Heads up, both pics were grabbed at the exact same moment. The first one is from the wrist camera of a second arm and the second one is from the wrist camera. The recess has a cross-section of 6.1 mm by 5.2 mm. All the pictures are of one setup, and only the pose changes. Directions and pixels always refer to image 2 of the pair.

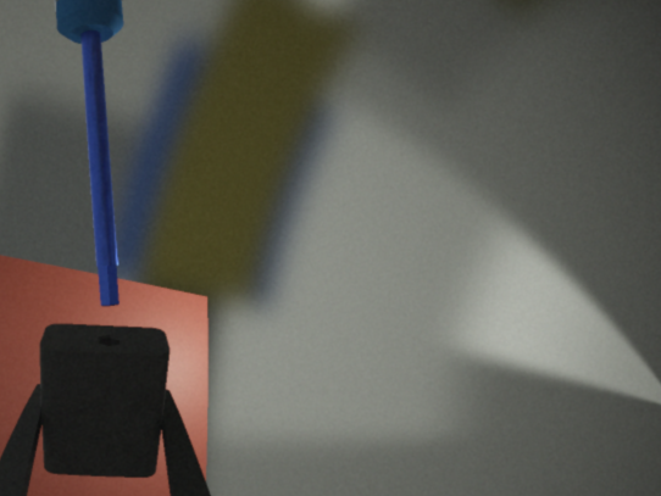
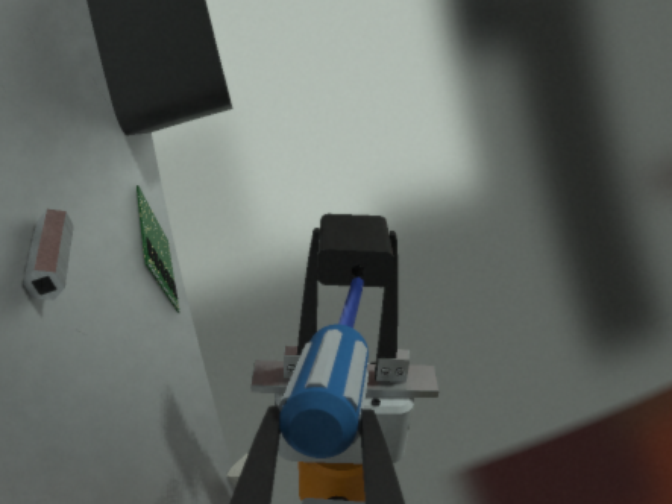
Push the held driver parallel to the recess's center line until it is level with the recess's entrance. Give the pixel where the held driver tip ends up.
[357, 271]

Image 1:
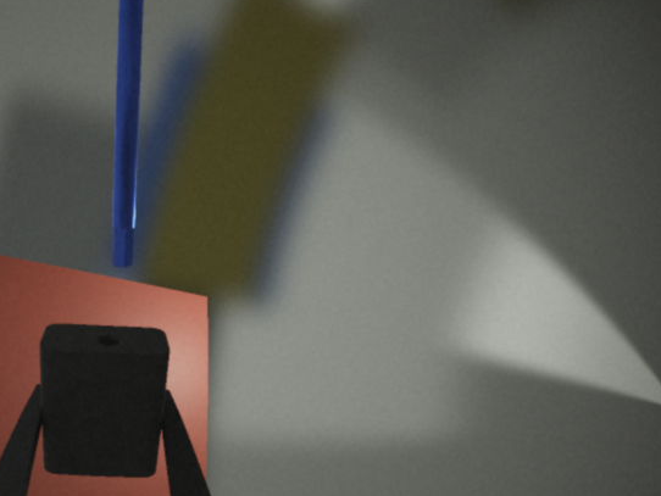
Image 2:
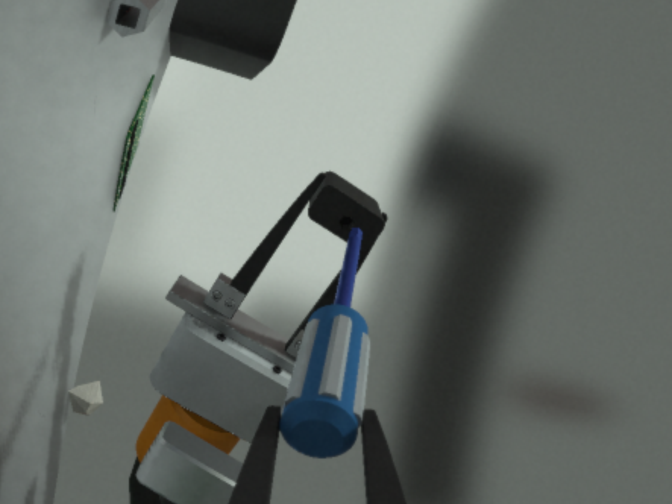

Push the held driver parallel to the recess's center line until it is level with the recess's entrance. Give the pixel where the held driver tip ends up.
[354, 220]

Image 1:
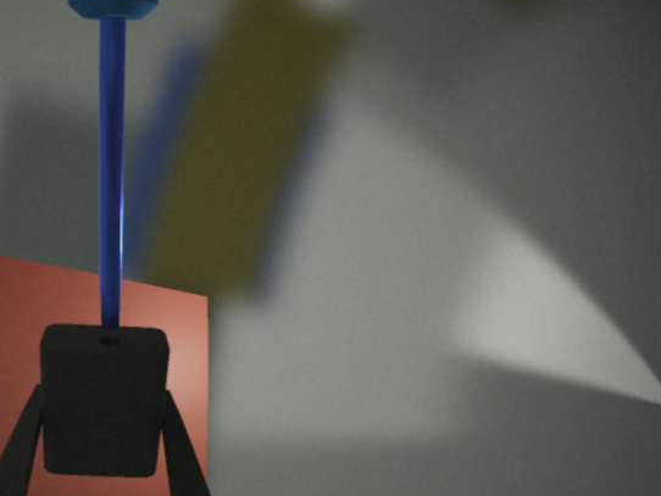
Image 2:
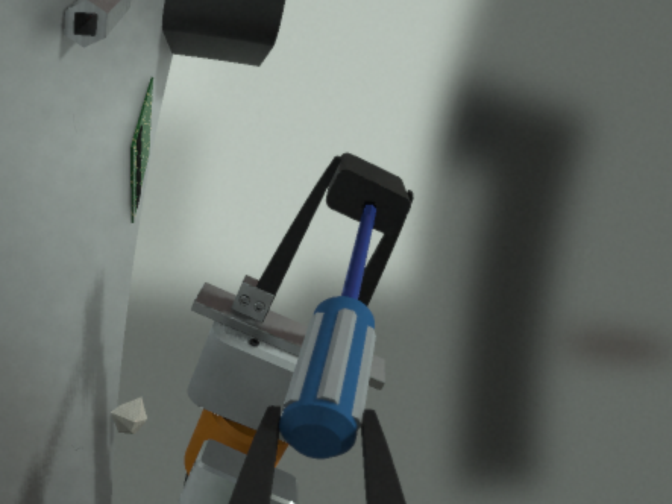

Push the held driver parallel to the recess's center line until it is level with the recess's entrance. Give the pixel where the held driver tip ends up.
[369, 207]
